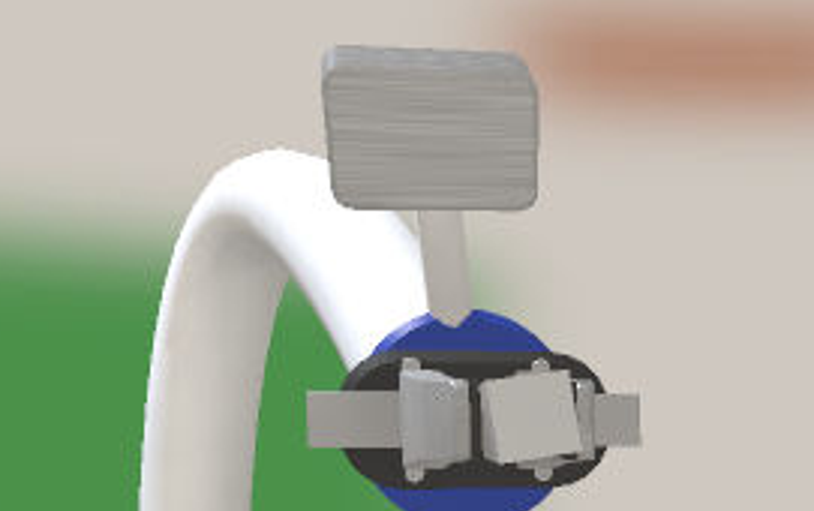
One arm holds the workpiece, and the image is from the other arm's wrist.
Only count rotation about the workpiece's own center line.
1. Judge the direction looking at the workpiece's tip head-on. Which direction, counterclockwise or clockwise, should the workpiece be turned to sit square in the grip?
clockwise
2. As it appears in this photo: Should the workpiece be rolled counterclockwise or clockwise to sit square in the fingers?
clockwise
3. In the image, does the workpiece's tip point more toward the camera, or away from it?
toward
